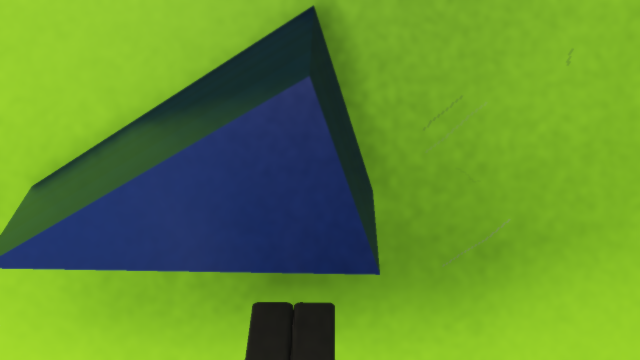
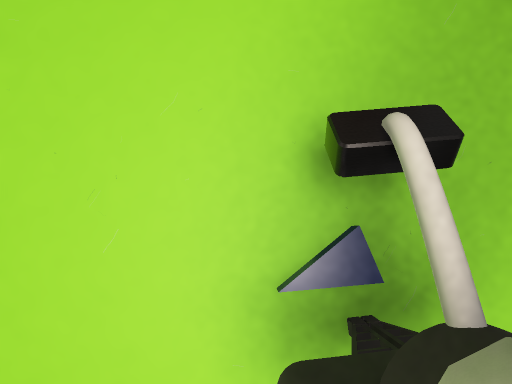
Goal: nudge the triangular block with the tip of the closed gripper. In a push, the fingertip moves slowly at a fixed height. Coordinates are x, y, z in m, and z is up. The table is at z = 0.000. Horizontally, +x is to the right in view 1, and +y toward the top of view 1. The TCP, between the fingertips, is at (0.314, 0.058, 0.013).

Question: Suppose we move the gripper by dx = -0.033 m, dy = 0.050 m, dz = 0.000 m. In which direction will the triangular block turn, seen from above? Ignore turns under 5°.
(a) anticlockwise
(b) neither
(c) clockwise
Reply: c

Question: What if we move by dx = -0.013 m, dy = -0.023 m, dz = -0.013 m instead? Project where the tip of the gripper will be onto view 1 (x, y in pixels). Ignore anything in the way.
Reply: (257, 323)

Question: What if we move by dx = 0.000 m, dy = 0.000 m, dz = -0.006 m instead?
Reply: (296, 296)
